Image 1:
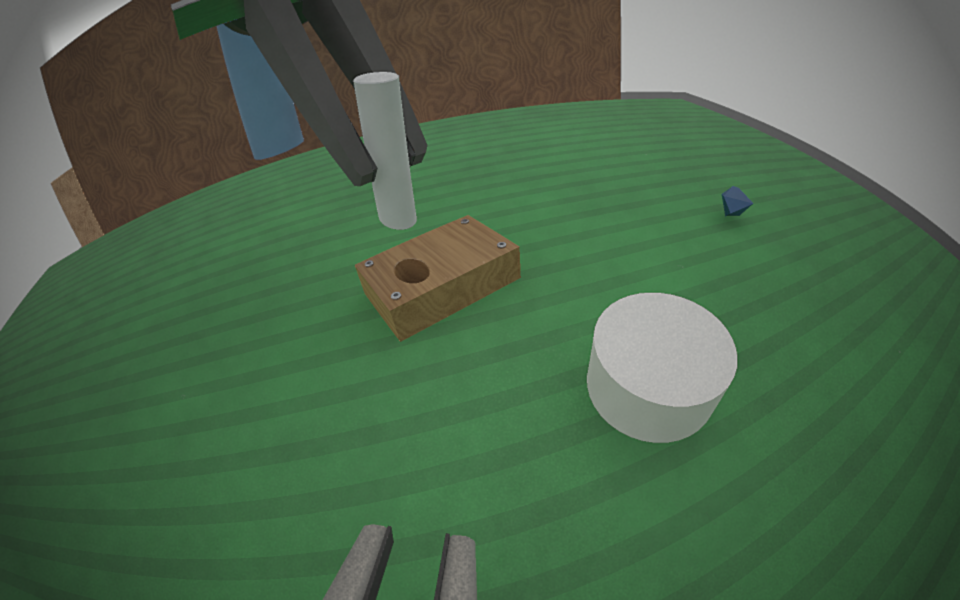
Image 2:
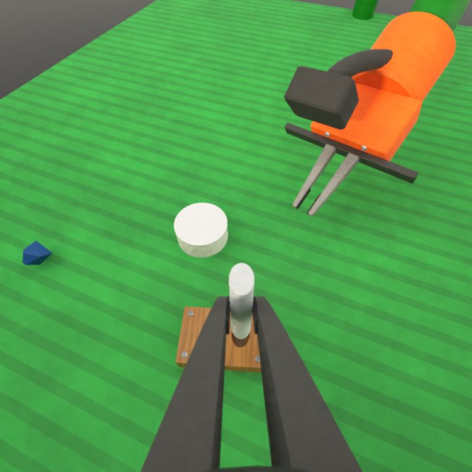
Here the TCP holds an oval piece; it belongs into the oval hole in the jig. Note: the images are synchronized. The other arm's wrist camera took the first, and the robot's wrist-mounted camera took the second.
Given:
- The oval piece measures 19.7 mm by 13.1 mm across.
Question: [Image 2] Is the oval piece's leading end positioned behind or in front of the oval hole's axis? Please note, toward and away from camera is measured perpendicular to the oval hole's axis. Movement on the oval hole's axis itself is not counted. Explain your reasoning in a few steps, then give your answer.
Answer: Image 2: leading end at (240, 324), oval hole at (240, 332)
Image 1: leading end at (397, 217), oval hole at (411, 270)
Let g be the gap along the axis, d the offset away from image 2's camera, and s the offset to the right in image 2
s ≈ -0.1 mm
In image 2 it looks 5.2 mm out along the axis: 0.28 g + 0.96 d = 5.2
In image 1 it looks 21.1 mm out along the axis: 0.83 g - 0.53 d - 0.18 s = 21.1
Solving: g = 24.3 mm, d = -1.7 mm
Answer: in front
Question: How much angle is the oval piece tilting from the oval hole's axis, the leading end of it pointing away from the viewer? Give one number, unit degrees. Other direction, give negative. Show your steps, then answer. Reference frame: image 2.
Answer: Leading end at (240, 324)
50 mm back along its center line: (241, 283)
If it were straight, that would be at (242, 293)
The difference has a component of 10.2 px away from the viewer
At about 1.78 px/mm, that's 10.2 / 1.78 = 5.7 mm
Its top leans asin(5.7 / 50) = 7° that way, so its leading end points toward the viewer
Answer: -7
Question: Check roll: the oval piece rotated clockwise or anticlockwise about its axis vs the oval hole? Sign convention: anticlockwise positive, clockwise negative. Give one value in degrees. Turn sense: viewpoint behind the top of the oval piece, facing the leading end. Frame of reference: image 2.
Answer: 3
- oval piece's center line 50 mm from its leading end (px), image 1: (377, 92)
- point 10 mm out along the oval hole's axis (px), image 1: (406, 250)
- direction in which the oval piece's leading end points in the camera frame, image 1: [0.02, 0.70, 0.72]
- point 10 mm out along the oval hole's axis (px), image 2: (240, 328)
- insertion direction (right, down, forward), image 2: [0.00, 0.57, 0.82]
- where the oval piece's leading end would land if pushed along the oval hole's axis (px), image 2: (240, 335)
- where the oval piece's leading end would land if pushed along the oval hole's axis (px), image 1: (409, 268)
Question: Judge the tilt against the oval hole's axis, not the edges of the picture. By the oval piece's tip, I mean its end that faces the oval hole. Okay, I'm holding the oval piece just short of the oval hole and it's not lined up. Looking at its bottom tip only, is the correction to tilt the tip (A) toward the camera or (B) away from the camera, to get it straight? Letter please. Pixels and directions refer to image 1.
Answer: A
